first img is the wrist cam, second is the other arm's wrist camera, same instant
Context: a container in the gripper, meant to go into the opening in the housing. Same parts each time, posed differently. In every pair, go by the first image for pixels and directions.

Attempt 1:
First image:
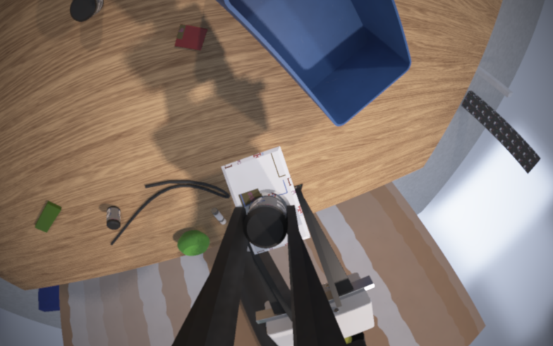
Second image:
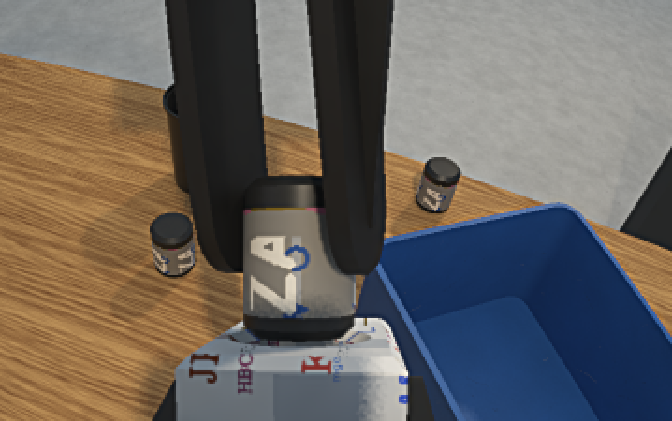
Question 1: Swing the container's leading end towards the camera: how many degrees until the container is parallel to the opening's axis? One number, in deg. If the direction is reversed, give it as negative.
0
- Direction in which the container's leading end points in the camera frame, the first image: [0.00, -0.10, 0.99]
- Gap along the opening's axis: 0 mm

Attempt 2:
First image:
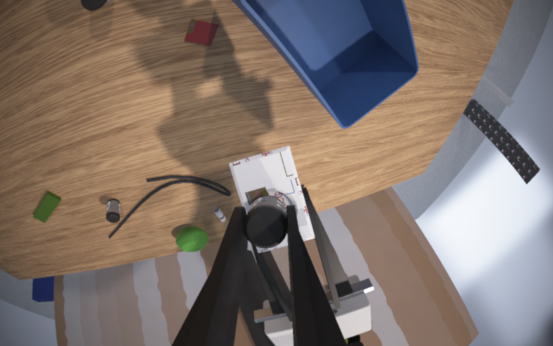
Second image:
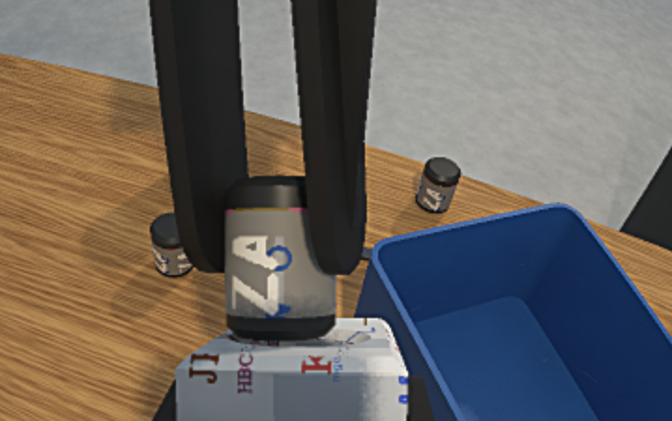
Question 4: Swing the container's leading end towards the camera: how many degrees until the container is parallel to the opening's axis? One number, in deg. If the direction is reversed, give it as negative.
0
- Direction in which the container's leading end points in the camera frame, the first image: [0.00, -0.10, 0.99]
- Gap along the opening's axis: 0 mm
